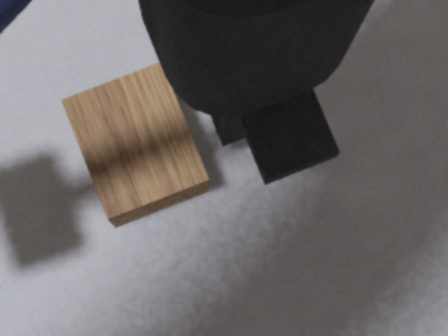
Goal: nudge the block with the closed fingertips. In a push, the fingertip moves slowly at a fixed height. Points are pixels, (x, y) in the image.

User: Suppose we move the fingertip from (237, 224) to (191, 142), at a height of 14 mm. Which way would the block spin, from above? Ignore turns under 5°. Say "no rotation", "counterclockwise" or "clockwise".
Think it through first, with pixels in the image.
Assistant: In the image, it goes mostly up.
The center of mass is at (137, 147).
The push's line passes right of the center of mass.
Pushing up, right of the center of mass, turns it counterclockwise.
Answer: counterclockwise
